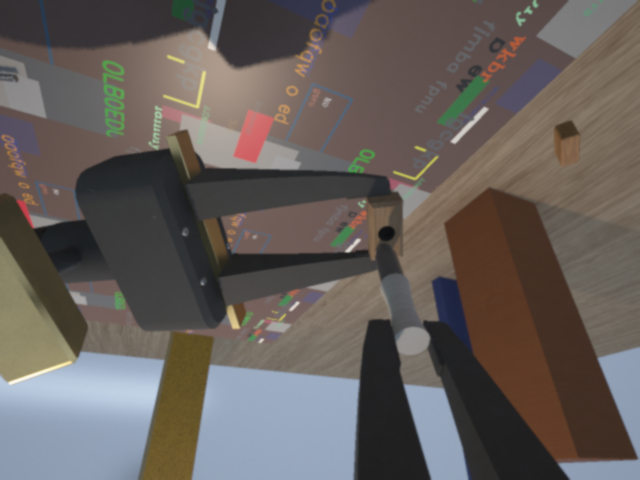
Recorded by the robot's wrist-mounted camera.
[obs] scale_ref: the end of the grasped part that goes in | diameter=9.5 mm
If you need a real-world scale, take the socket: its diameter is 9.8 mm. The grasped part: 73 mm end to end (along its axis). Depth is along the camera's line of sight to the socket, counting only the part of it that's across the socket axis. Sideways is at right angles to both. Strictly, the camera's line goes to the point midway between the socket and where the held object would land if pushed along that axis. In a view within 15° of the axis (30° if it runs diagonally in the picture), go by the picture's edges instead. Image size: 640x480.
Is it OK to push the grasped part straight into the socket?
No. Move the grasped part 4.8 mm right and 8.8 mm towards the camera. Then slide it straight in.
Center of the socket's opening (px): [386, 233]
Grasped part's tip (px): [383, 250]
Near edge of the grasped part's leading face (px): [381, 243]
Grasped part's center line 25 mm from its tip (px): [391, 274]
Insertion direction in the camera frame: [-0.03, -0.46, 0.89]
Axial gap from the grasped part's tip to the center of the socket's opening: 0.7 mm
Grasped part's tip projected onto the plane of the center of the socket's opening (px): [383, 249]
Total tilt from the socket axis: 2 deg
